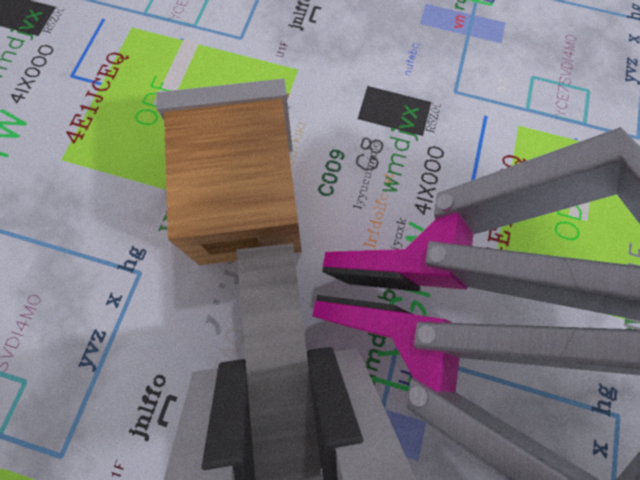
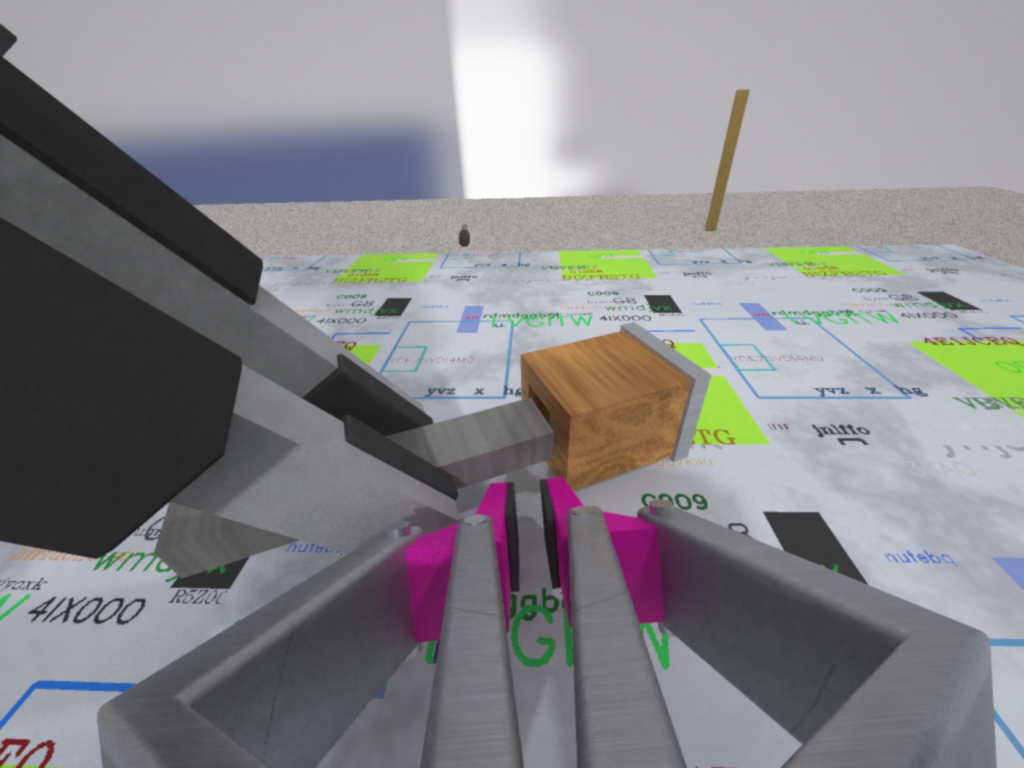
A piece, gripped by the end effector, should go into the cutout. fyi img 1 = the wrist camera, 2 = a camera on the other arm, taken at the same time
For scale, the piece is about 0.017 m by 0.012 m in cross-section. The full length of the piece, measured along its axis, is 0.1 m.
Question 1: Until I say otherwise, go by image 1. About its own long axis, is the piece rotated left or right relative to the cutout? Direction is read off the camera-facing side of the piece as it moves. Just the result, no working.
Right

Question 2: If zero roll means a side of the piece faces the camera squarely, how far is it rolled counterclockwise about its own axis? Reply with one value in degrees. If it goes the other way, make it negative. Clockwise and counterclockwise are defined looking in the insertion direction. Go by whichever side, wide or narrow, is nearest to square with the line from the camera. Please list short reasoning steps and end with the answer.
Across its leading end, its midline runs from [238, 254] to [292, 248]
Square to the camera, that would run from [238, 254] to [292, 249]
So it's rolled about 1° counterclockwise
So: 1

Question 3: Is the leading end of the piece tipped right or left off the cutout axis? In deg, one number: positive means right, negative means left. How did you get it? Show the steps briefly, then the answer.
Leading end at [265, 251]
50 mm back along its center line: [283, 421]
If it were straight, that would be at [283, 421]
The difference has a component of 0.0 px left
At about 3.58 px/mm, that's 0.0 / 3.58 = 0.0 mm
Its back end leans asin(0.0 / 50) = 0° that way
So: 0

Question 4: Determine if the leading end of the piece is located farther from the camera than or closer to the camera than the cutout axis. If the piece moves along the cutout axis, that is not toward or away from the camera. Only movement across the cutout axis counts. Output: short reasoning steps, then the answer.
Image 1: leading end at [265, 251], cutout at [232, 246]
Image 2: leading end at [541, 427], cutout at [538, 411]
Let g be the gap along the axis, d the offset away from image 1's camera, and s the offset to the right in image 1
s ≈ 10.4 mm
In image 1 it looks 2.6 mm out along the axis: 0.96 g + 0.29 d - 0.01 s = 2.6
In image 2 it looks 5.2 mm across the axis (down is positive): 0.65 d + 0.76 s = 5.2
Solving: g = 4.1 mm, d = -4.2 mm
So: Closer

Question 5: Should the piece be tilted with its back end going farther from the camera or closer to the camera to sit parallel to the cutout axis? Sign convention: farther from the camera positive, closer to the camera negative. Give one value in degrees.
0
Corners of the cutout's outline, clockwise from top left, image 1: [199, 244], [256, 237], [262, 248], [209, 254]
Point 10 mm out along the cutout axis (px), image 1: [234, 276]
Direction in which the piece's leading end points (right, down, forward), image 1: [-0.14, -0.95, 0.28]
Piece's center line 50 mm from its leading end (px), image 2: [381, 474]
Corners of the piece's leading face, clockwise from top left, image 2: [530, 397], [553, 432], [551, 458], [530, 423]
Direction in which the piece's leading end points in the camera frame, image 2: [0.93, -0.24, 0.29]
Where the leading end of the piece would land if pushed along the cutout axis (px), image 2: [552, 424]
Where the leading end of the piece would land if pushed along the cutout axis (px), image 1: [264, 239]

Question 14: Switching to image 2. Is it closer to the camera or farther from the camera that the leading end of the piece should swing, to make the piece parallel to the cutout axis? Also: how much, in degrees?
0°

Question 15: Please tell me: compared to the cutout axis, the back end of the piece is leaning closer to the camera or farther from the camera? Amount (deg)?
0°
